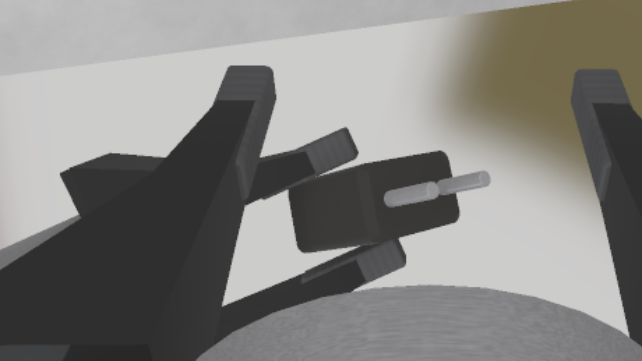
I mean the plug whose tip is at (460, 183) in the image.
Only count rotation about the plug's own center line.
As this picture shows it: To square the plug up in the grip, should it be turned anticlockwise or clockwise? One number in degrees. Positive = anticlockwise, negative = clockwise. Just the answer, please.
16.8
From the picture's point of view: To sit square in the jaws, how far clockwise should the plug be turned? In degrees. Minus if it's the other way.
-16.8
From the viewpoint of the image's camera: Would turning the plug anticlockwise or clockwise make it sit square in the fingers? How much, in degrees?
anticlockwise, 16.8 degrees
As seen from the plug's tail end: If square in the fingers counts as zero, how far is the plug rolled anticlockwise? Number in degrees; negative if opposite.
16.8
